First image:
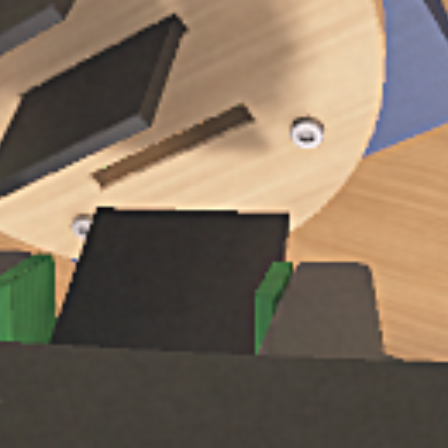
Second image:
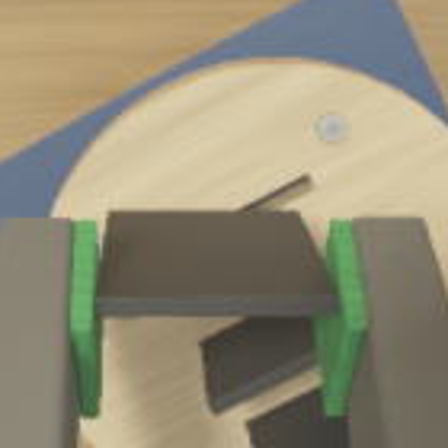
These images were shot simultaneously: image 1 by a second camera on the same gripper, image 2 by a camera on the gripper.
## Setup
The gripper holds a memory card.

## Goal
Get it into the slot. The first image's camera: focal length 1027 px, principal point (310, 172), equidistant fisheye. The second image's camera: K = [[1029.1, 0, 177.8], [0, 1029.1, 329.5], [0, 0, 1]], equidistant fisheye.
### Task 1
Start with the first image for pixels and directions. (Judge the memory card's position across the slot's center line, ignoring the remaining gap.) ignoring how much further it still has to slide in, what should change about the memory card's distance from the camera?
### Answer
make it closer

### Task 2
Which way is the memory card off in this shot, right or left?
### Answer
It's off to the right.

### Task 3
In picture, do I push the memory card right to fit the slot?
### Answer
No

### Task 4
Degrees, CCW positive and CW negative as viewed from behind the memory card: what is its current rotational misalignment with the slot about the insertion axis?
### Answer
-28°

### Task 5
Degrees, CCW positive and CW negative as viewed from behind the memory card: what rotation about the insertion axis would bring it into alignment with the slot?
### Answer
28°
